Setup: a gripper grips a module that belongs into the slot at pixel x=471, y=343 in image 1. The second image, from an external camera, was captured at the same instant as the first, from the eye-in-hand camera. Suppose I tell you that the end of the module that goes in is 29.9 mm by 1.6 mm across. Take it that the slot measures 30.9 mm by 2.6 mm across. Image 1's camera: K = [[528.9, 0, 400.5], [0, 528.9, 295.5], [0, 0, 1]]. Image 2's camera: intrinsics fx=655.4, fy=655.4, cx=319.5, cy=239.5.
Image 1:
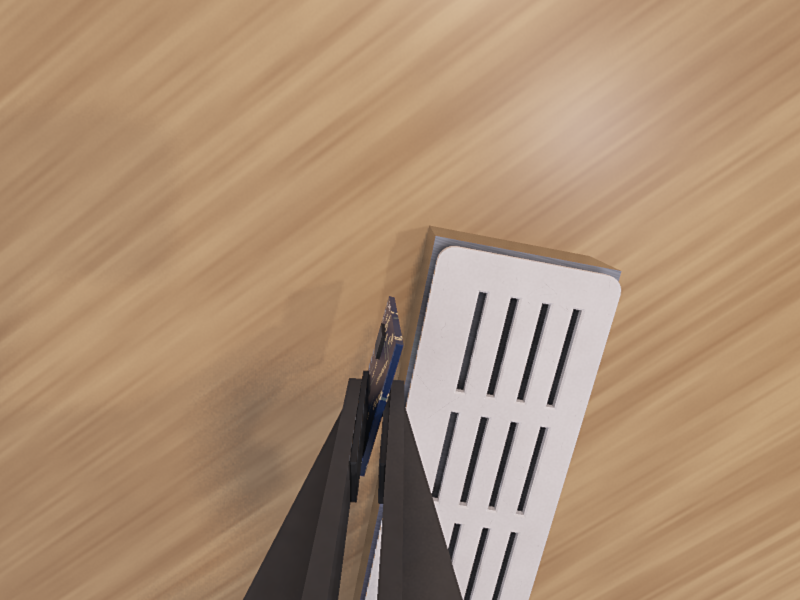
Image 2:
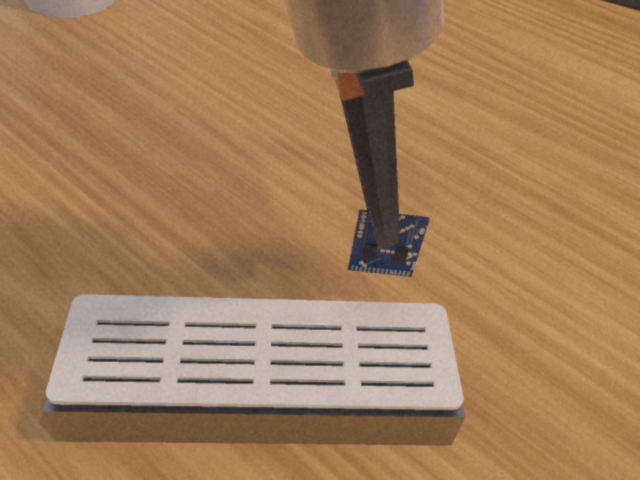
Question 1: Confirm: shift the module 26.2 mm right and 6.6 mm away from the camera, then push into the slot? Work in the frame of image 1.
Not yet. Tilt the module's tail end 2 degrees left, pivoting on its leading end. Turn it 5 degrees counterclockwise, as seen from its tail end. Then make that move, and slide it straight in.
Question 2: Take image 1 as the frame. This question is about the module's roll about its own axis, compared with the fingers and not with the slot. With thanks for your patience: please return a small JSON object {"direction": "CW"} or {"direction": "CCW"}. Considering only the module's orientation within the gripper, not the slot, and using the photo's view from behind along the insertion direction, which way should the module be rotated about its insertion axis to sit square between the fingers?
{"direction": "CCW"}
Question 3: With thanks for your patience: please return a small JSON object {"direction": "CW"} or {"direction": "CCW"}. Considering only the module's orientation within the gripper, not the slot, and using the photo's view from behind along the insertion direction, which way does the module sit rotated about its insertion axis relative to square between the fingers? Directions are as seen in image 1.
{"direction": "CW"}
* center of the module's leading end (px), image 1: (377, 347)
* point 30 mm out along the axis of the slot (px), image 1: (490, 387)
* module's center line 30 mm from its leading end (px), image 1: (378, 393)
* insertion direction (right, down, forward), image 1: [-0.02, -0.25, 0.97]
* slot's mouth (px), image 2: (391, 328)
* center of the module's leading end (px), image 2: (379, 272)
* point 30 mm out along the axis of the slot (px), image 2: (402, 285)
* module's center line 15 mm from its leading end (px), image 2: (384, 251)
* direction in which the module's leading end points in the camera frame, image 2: [-0.09, 0.66, 0.75]
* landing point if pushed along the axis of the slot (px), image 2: (377, 281)
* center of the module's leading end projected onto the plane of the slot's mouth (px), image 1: (377, 339)
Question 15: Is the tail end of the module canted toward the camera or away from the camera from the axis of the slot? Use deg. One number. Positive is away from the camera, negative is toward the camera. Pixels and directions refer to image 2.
-2
